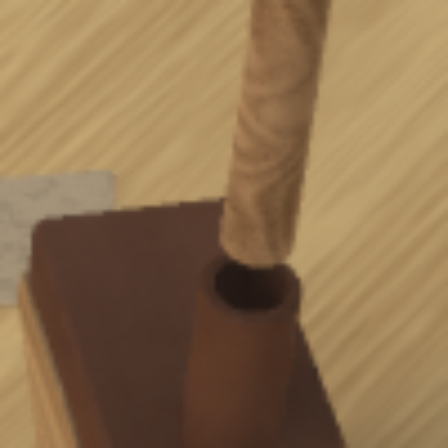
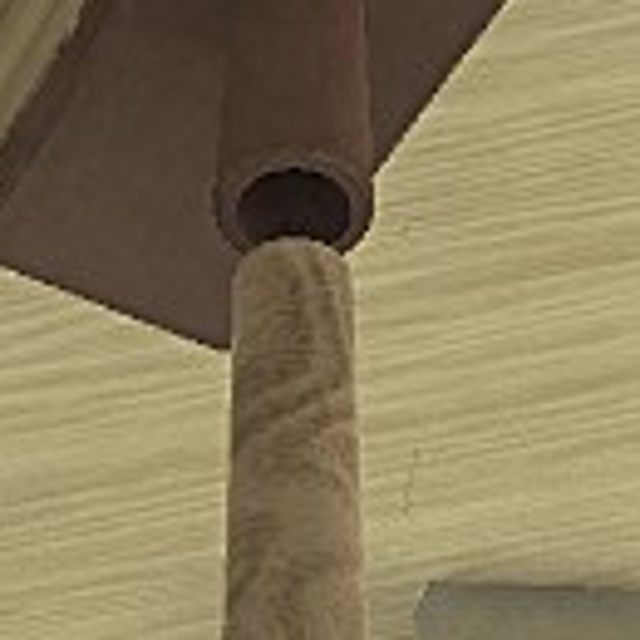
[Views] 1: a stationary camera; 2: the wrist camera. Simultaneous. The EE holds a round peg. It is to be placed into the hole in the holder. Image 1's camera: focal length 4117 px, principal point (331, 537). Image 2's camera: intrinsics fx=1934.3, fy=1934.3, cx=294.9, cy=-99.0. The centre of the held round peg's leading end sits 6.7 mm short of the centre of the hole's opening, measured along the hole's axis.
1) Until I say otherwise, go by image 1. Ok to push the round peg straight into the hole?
Yes. It's lined up and straight, so slide it straight in.
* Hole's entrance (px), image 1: (251, 285)
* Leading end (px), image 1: (256, 245)
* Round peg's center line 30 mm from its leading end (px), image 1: (283, 58)
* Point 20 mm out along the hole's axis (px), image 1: (268, 164)
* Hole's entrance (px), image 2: (294, 212)
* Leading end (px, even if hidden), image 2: (293, 274)
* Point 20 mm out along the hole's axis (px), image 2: (294, 409)
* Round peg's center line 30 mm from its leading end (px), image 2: (294, 616)
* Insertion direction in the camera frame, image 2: [0.00, -0.54, 0.84]
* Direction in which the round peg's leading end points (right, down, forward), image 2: [0.00, -0.54, 0.84]
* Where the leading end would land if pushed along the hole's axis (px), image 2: (293, 213)
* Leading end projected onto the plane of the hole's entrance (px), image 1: (250, 284)
